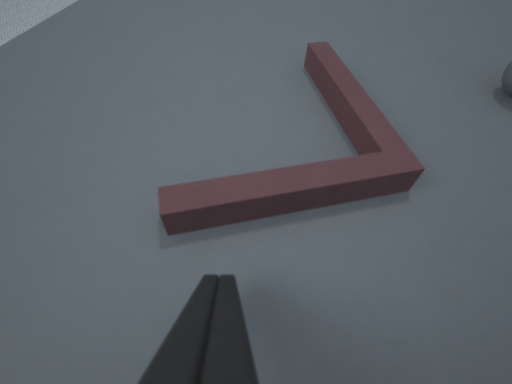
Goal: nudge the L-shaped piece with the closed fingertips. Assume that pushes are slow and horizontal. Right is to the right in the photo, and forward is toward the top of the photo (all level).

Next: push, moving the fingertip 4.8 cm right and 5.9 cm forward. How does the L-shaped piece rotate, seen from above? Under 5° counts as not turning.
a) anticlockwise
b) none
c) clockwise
b

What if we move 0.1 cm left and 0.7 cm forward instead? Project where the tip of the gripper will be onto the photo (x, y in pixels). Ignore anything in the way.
(217, 273)
